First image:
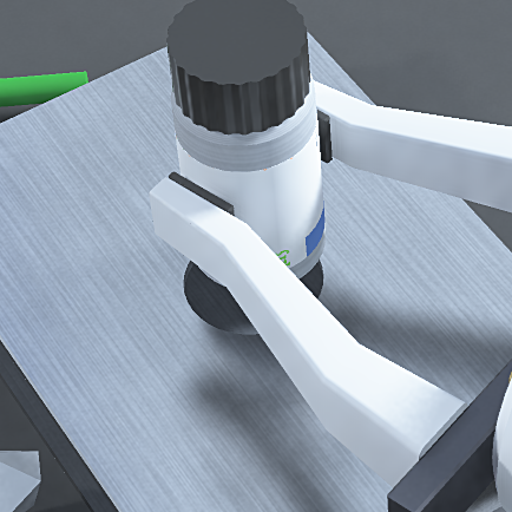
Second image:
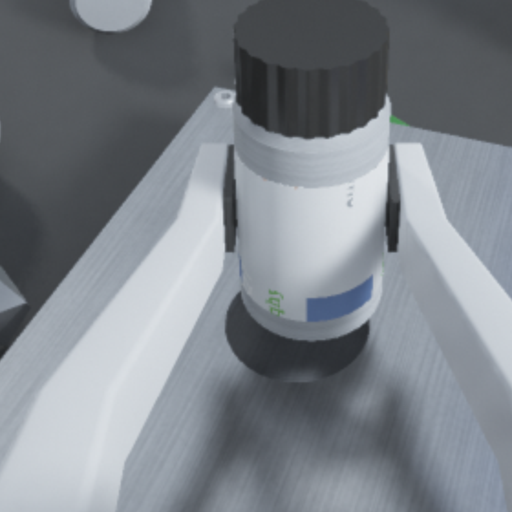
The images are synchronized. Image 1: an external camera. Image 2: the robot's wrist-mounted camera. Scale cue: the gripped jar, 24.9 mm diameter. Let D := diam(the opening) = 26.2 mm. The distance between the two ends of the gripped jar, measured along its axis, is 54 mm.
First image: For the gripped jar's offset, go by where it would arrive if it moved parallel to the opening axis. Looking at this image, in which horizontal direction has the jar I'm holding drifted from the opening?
To the right.
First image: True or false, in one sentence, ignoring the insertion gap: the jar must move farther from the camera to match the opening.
False, it must not move farther from the camera.
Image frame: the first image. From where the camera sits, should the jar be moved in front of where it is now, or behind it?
in front
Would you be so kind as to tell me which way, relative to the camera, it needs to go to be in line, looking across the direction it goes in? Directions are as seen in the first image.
Toward the camera
